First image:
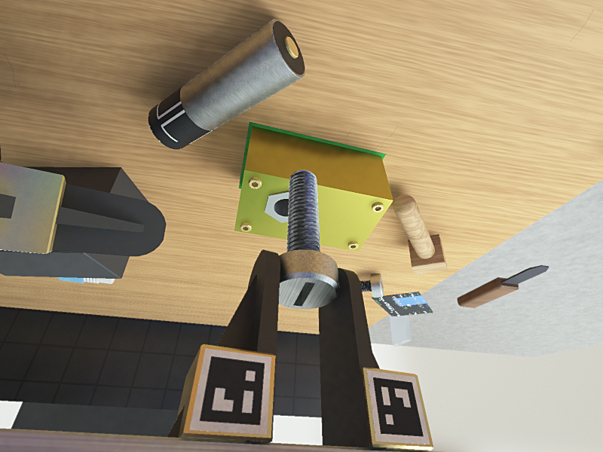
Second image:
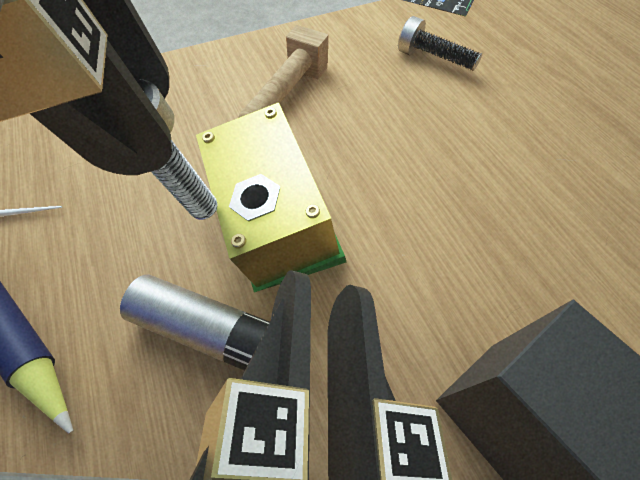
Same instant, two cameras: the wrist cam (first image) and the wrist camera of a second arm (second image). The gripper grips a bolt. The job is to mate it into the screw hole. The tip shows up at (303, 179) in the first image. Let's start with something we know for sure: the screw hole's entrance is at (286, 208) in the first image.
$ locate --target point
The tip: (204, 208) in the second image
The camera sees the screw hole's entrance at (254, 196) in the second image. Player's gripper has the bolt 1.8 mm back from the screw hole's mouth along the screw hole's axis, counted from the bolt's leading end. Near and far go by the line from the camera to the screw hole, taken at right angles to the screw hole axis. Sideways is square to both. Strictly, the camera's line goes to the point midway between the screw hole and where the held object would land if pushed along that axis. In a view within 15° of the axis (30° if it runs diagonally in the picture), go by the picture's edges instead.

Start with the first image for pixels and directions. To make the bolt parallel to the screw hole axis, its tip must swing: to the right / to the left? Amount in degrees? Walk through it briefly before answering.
Tip at (303, 179)
50 mm back along its center line: (303, 281)
If it were straight, that would be at (303, 281)
The difference has a component of 0.0 px to the right
At about 3.07 px/mm, that's 0.0 / 3.07 = 0.0 mm
Its tail end leans asin(0.0 / 50) = 0° that way
Answer: 0°

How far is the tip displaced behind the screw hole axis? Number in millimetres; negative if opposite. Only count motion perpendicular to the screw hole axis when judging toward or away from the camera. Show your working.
The first image: tip at (303, 179), screw hole at (286, 208)
The second image: tip at (204, 208), screw hole at (254, 196)
Let g be the gap along the axis, d the offset away from the first image's camera, and s the offset to the right in the first image
s ≈ 7.2 mm
In the first image it looks -12.4 mm out along the axis: 0.72 g + 0.69 d - 0.02 s = -12.4
In the second image it looks -20.0 mm across the axis (right is positive): 1.0 d - 0.08 s = -20.0
Solving: g = 1.6 mm, d = -19.4 mm
Answer: -19.4
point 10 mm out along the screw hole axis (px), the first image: (285, 223)
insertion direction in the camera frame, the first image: [0.00, -0.76, 0.65]
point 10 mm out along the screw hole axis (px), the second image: (246, 182)
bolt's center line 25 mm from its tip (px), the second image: (173, 170)
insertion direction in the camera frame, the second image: [0.15, 0.44, 0.88]
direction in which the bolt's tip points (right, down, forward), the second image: [0.15, 0.44, 0.88]
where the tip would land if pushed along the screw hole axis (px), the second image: (206, 210)
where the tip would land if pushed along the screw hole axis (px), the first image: (303, 177)

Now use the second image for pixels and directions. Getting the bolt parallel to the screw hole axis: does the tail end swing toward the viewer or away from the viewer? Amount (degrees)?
0°

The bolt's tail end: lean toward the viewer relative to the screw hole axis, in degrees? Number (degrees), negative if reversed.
0
